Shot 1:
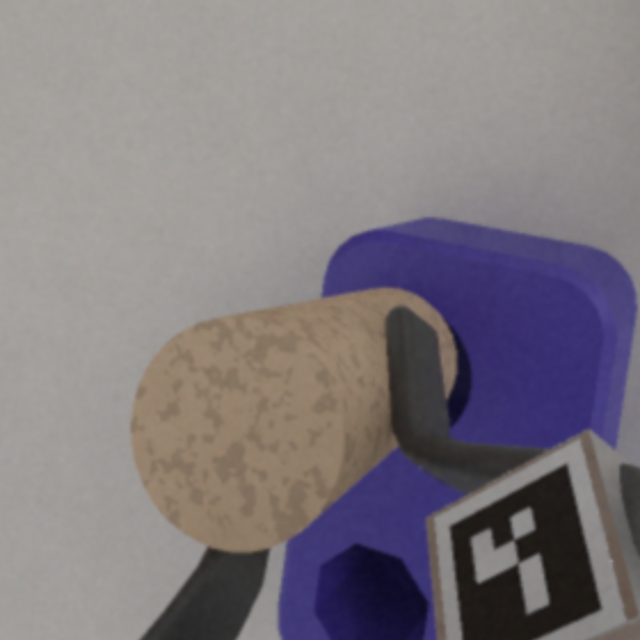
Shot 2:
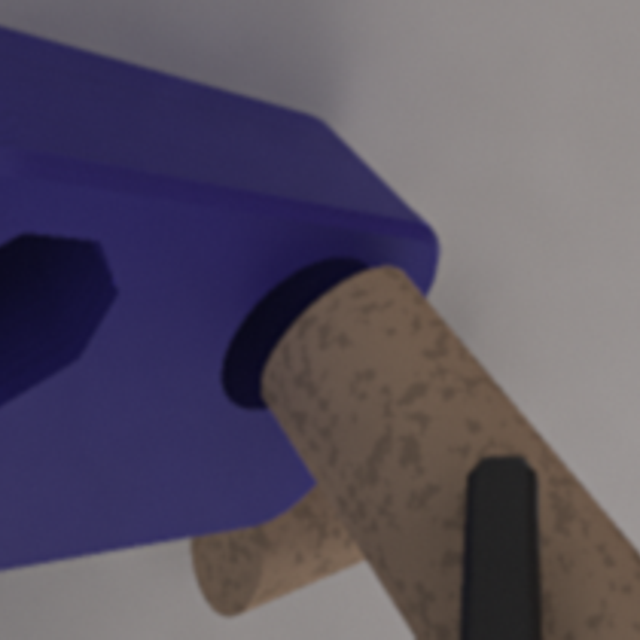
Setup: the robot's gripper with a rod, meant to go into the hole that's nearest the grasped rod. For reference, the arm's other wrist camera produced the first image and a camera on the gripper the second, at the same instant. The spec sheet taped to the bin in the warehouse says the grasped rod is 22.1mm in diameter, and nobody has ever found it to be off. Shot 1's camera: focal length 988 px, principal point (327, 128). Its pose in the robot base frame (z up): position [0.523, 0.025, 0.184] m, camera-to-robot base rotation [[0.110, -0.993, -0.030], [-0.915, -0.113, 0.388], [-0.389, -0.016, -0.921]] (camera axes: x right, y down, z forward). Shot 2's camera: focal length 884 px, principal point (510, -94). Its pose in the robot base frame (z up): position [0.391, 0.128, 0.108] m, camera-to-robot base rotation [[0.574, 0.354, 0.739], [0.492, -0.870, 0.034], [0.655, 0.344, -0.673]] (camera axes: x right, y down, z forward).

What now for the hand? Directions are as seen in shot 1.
Tilt the rod's rear end 6 degrees to the left and 5 degrees toward the bottom of the picture, pivoting on its tip. Move the rod 1.7 mm to the right and 2.8 mm toward the bottom of the picture. Then slide it straight in.
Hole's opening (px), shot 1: (404, 372)
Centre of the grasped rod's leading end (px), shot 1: (386, 358)
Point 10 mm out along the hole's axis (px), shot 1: (383, 386)
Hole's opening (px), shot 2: (303, 333)
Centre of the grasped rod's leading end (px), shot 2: (339, 337)
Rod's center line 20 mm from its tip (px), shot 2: (434, 466)
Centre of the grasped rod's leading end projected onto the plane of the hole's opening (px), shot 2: (325, 319)
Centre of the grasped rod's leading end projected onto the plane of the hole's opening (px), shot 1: (394, 354)

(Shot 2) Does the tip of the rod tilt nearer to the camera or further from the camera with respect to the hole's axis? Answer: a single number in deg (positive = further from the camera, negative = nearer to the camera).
-8

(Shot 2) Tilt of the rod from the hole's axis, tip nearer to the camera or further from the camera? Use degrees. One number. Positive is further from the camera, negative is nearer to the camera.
-8
